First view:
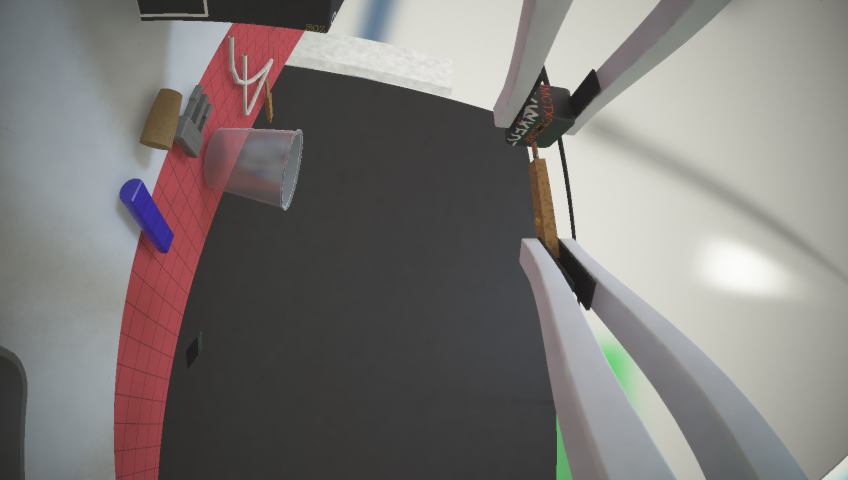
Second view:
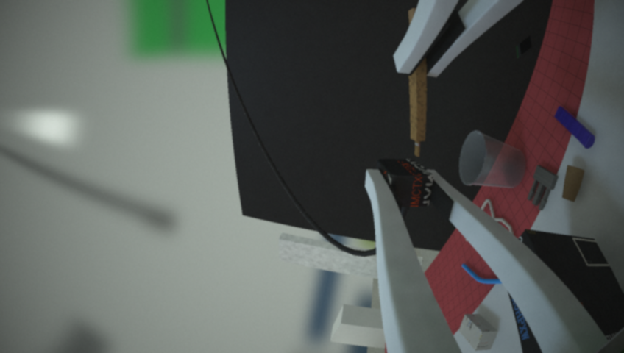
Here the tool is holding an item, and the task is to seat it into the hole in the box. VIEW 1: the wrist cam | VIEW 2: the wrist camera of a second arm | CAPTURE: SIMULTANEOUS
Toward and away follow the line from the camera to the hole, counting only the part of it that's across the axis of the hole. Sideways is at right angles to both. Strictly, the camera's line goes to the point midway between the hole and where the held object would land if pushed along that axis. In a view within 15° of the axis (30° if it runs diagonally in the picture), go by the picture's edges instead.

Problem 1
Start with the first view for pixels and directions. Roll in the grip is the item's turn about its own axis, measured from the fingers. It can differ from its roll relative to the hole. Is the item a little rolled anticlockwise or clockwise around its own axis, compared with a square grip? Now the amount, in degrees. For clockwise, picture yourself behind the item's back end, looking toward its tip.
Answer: Hard to tell from this view: probably between 15 degrees clockwise and 26 degrees anticlockwise. I'd look again from closer, or from another side.
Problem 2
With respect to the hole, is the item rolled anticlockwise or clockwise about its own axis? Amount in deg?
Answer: Can't tell exactly from this view: probably between 15 degrees clockwise and 26 degrees anticlockwise. A closer look or another angle would help.
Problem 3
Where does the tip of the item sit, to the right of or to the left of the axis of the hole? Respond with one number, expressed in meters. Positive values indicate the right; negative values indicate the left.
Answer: -0.0033
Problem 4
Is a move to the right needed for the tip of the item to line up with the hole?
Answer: yes
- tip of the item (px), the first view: [533, 143]
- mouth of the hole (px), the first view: [539, 128]
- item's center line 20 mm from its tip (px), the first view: [540, 188]
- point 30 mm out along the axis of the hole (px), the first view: [546, 195]
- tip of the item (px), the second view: [417, 155]
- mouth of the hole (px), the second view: [410, 169]
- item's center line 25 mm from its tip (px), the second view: [418, 106]
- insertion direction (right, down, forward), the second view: [0.00, 0.95, 0.32]
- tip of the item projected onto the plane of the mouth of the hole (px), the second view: [415, 168]
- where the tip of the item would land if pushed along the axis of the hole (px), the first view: [532, 128]
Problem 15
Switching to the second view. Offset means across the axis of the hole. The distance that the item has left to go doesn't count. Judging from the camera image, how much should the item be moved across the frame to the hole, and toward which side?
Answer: 2.8 mm toward the left
